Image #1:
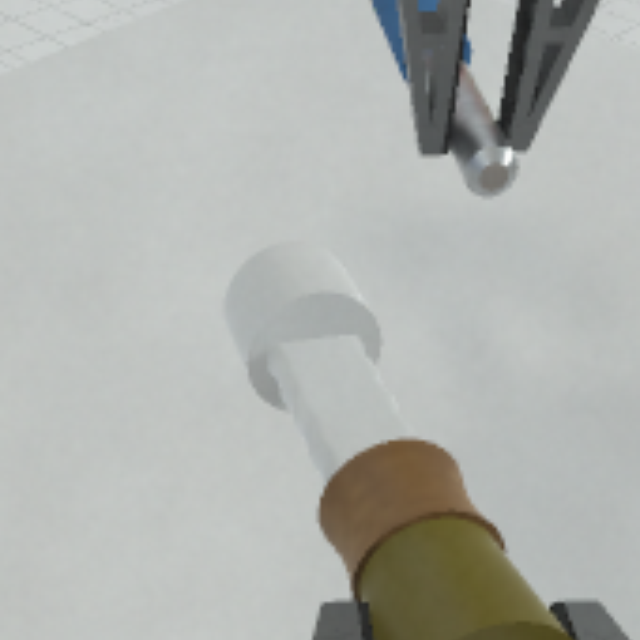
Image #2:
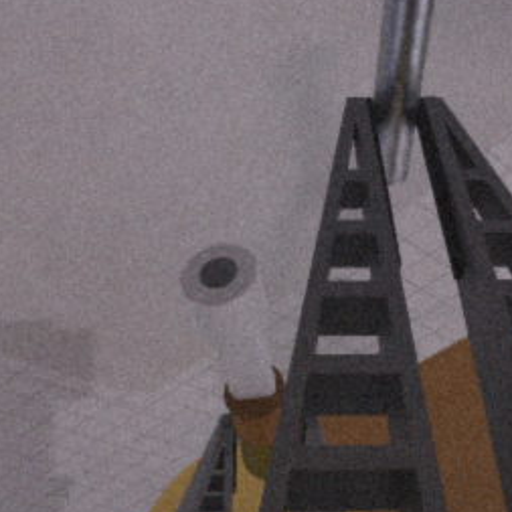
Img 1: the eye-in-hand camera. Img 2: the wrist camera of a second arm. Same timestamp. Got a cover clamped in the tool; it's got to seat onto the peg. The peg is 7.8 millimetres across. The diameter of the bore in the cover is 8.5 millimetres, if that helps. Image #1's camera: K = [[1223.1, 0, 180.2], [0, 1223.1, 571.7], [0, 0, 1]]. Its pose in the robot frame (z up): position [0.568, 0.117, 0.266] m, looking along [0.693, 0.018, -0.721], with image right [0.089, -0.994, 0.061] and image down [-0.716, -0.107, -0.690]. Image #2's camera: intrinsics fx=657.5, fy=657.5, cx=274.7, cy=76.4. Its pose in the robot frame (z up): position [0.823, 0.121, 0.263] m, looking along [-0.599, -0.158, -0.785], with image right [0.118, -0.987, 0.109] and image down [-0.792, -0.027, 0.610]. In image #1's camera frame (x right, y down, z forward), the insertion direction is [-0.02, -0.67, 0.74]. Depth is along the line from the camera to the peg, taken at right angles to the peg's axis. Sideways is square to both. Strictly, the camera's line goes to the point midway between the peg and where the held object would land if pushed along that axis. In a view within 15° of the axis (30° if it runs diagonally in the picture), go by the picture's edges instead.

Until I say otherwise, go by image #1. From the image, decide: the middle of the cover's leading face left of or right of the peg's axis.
Left
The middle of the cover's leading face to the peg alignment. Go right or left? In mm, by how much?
Right, 31.3 mm
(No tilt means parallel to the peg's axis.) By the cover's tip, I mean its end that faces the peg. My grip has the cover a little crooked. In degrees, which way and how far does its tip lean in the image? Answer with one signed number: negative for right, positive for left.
9.1°
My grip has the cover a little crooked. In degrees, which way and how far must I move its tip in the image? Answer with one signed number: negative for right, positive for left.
-9.1°
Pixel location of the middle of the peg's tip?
[494, 177]
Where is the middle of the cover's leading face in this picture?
[286, 300]
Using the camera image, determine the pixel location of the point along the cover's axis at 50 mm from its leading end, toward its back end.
[411, 541]
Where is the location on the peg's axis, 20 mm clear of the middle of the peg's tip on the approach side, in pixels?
[525, 241]
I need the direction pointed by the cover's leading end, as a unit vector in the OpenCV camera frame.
[-0.18, -0.64, 0.74]
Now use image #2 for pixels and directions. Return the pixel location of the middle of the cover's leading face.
[218, 272]
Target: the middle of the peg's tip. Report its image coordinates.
[385, 178]
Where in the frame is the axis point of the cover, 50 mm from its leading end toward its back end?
[258, 404]
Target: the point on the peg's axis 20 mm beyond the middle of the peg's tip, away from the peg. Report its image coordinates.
[376, 252]
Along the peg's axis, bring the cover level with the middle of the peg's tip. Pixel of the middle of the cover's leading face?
[211, 170]
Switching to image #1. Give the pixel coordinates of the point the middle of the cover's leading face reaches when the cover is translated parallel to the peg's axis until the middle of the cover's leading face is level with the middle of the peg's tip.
[269, 202]
